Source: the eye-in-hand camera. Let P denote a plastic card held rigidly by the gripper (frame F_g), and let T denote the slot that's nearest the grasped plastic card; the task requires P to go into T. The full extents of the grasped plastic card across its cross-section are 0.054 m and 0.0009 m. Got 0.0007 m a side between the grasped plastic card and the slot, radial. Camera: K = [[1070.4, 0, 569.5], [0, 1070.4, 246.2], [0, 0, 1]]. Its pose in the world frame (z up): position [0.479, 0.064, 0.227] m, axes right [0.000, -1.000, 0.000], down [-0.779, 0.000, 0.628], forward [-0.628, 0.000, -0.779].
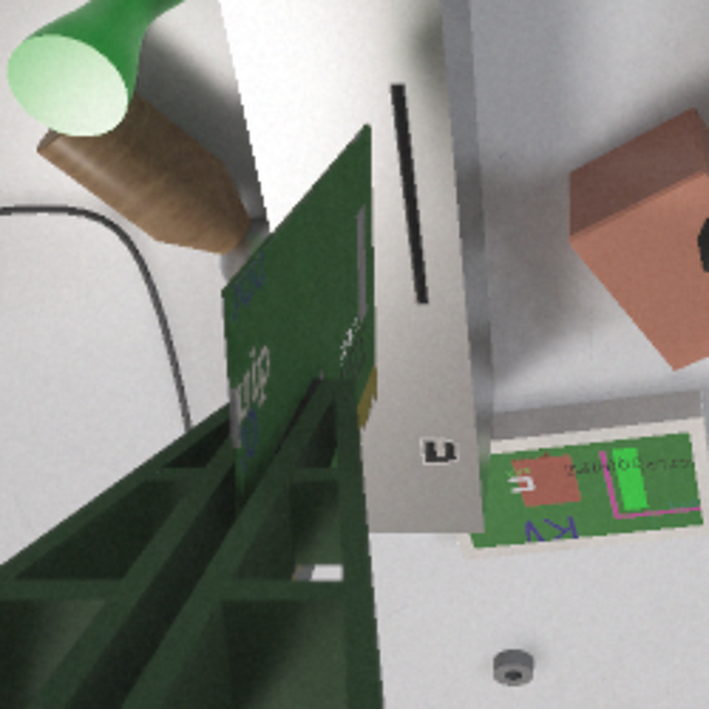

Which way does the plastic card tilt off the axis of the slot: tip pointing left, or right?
right
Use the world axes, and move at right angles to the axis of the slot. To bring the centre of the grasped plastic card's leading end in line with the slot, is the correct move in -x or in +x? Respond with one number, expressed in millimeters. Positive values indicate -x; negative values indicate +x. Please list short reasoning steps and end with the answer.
Move right ≈ 4.9 mm, along [-0.26, -0.97, 0.00]
Move away from the camera ≈ 1.1 mm, along [-0.97, 0.26, 0.00]
x: 4.9 × -0.26 + 1.1 × -0.97 = -2.3 mm
Final answer: 2.3
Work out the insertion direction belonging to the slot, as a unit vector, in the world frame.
[0.00, 0.00, -1.00]
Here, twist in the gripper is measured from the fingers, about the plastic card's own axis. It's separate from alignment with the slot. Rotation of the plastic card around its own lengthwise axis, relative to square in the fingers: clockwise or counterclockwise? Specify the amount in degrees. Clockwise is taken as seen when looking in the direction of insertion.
clockwise, 2°
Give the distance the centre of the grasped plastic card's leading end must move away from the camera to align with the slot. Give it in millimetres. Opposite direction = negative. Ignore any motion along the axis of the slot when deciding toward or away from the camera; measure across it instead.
1.1
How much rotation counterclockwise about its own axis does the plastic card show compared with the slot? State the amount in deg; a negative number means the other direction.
-2
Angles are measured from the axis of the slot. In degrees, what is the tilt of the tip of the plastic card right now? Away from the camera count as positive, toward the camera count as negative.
+20°
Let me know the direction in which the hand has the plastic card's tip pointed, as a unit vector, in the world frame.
[-0.36, 0.01, -0.93]
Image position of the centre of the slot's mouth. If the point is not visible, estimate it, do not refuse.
(411, 203)
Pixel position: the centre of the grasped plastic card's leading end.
(371, 265)
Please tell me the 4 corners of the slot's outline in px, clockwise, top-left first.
(391, 85), (403, 85), (427, 303), (417, 303)
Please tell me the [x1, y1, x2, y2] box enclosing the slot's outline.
[391, 85, 427, 303]
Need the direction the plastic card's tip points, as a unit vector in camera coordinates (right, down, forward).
[-0.01, -0.31, 0.95]
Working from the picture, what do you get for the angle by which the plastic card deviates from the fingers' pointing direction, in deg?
1°
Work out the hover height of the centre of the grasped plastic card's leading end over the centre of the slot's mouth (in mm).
22.7 mm
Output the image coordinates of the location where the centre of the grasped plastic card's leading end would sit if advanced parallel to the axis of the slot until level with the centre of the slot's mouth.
(388, 194)
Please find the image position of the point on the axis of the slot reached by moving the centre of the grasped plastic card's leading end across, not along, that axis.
(397, 275)
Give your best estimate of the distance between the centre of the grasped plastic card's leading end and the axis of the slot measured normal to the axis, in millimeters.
5.0 mm
